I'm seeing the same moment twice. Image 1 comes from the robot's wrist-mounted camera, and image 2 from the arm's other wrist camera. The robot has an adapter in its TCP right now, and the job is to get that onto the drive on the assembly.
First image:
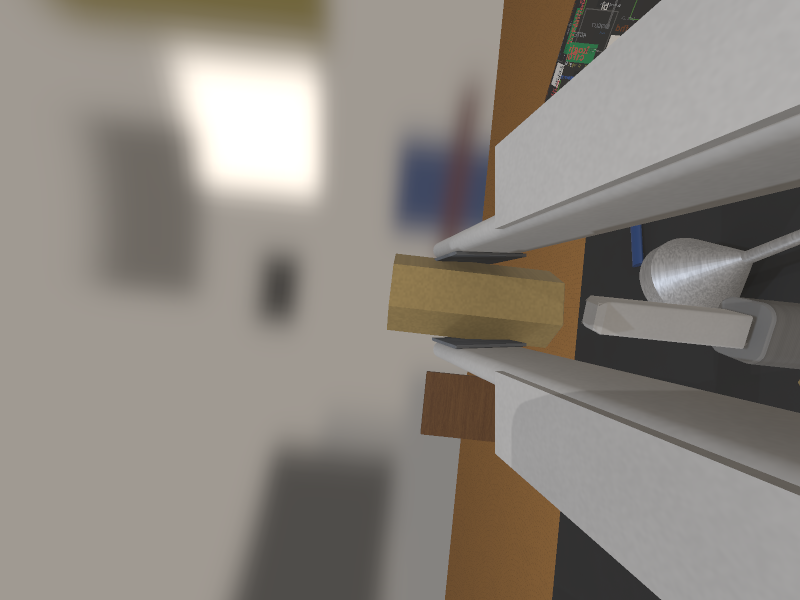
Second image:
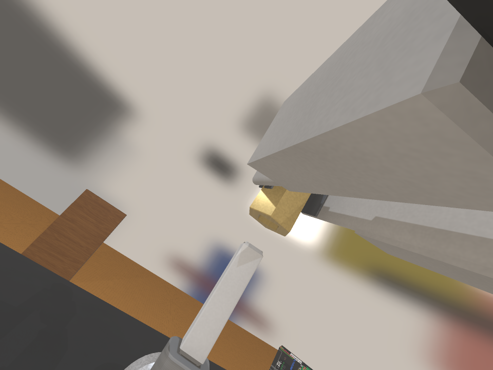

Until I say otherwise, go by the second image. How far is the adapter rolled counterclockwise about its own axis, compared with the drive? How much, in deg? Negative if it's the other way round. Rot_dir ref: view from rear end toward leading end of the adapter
-10

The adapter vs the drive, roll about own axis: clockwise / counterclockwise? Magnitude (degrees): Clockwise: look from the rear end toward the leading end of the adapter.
10° clockwise

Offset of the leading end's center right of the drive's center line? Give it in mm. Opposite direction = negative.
0.1

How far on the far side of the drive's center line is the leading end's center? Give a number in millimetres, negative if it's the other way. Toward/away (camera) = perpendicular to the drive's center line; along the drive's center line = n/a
0.1

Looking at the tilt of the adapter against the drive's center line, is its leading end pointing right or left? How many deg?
1° left
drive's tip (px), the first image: (589, 313)
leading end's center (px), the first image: (548, 308)
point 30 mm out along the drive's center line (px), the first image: (485, 302)
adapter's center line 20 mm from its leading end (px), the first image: (479, 301)
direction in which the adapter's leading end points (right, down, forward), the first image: [0.99, 0.11, 0.00]
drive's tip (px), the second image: (253, 246)
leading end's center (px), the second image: (267, 222)
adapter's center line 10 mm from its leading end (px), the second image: (278, 204)
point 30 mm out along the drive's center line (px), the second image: (286, 189)
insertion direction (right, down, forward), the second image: [-0.52, 0.78, -0.35]
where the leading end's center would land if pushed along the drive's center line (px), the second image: (253, 246)
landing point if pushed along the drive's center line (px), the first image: (589, 313)

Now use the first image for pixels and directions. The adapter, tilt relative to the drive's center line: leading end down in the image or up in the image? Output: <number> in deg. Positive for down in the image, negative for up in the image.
1
